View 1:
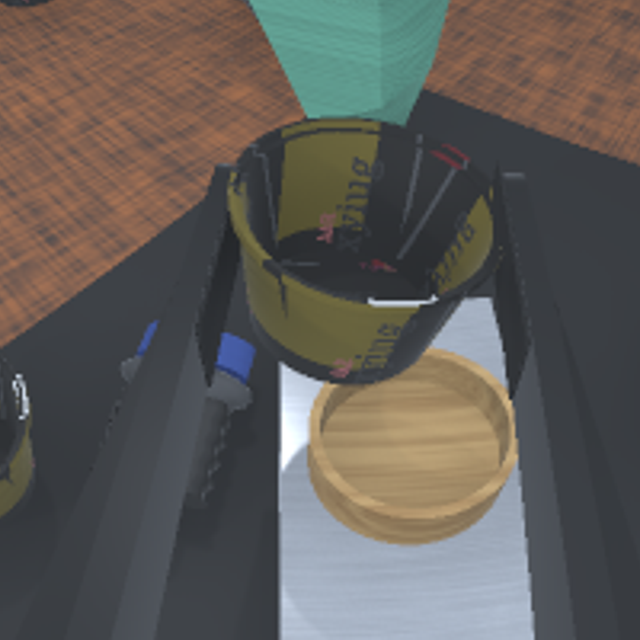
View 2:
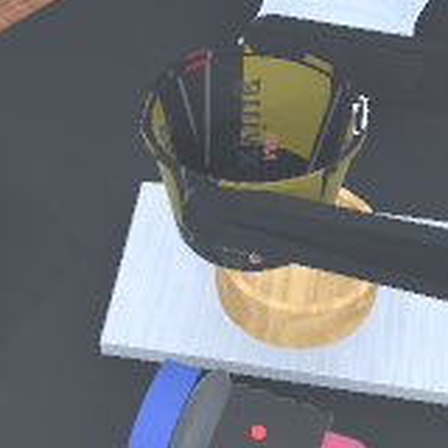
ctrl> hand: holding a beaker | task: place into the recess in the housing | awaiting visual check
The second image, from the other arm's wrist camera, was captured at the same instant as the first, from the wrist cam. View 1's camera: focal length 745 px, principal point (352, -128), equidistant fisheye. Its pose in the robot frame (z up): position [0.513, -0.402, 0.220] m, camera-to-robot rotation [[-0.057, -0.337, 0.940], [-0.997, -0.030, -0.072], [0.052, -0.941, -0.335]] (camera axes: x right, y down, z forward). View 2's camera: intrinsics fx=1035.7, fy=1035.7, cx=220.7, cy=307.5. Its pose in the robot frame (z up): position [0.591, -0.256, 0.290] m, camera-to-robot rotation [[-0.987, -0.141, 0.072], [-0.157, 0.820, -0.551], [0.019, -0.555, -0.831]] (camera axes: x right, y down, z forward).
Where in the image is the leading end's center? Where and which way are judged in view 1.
(341, 312)
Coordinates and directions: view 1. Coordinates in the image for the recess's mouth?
(416, 427)
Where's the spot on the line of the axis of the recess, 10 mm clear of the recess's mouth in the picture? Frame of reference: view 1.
(421, 406)
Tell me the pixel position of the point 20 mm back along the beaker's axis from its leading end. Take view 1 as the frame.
(359, 245)
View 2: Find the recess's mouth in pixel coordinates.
(301, 242)
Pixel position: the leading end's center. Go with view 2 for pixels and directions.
(251, 216)
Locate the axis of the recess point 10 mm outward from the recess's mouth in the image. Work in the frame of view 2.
(304, 218)
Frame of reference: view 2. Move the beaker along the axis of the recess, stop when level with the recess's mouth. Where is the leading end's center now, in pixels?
(246, 285)
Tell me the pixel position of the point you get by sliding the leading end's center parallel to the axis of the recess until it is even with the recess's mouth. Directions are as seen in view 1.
(335, 384)
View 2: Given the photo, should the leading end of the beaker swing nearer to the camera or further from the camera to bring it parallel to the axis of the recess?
further
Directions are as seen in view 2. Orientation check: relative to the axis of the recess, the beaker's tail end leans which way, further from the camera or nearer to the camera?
further
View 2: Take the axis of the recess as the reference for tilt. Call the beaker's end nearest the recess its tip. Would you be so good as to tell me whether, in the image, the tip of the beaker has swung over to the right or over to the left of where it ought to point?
It has swung 2° over to the right.
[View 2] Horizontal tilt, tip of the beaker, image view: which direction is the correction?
Left
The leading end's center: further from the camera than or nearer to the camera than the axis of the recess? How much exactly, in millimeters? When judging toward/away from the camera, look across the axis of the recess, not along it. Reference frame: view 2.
16.0 mm nearer
